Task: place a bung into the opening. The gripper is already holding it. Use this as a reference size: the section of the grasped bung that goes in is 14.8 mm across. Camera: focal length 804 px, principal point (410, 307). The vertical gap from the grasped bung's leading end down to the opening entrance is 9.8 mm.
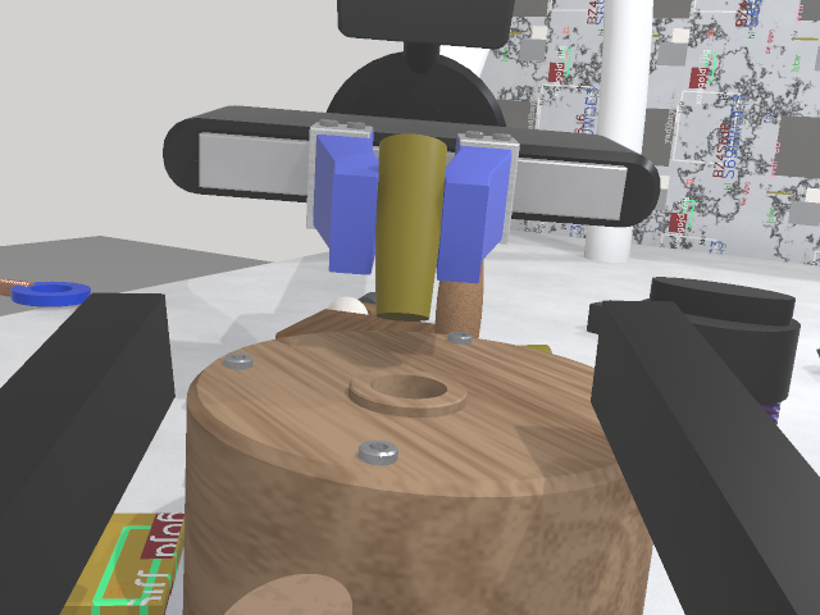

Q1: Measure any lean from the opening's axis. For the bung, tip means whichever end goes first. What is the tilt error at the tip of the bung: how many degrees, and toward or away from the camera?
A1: 21° toward the camera
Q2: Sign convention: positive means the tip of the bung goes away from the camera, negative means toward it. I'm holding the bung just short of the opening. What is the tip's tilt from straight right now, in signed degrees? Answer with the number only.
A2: -21
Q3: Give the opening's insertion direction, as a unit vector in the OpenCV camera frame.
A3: [-0.07, 0.98, 0.21]
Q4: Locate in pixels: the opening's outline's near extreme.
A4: (407, 398)
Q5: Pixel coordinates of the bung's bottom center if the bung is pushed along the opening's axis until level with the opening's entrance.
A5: (399, 359)
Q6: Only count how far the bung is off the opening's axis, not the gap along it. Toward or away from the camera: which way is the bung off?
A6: Away from the camera
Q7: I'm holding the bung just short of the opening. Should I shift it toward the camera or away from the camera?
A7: I should shift it toward the camera.
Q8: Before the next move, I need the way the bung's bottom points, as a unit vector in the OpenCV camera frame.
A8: [-0.06, 0.98, -0.17]
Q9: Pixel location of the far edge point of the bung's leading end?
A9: (402, 321)
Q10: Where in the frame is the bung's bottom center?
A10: (402, 317)
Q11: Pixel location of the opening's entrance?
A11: (408, 386)
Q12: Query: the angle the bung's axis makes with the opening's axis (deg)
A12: 21 degrees
